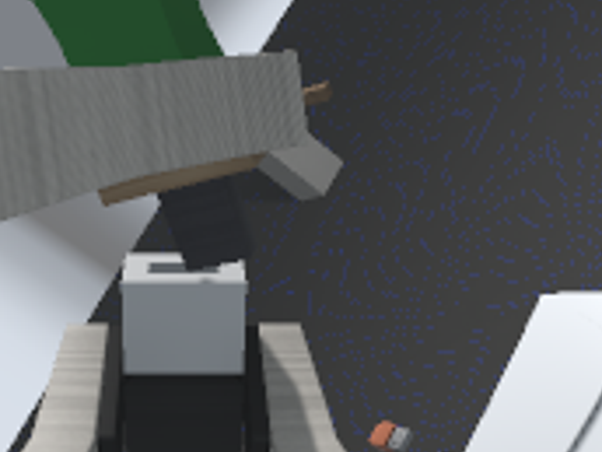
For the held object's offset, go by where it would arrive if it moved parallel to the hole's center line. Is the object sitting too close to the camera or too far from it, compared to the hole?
Too close

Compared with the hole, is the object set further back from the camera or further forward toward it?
Further forward

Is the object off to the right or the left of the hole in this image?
The right

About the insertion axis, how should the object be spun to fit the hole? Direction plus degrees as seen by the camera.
CCW 21°

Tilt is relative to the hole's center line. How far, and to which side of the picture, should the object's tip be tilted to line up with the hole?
21° to the left

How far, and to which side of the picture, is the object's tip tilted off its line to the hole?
21° to the right

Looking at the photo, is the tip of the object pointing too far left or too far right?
It's pointing too far right.

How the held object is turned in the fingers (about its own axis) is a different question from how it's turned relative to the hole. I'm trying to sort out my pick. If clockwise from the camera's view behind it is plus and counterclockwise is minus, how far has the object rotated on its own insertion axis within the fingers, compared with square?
-29°

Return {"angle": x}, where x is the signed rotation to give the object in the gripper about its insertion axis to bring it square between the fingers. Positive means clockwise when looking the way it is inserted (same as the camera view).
{"angle": 29}
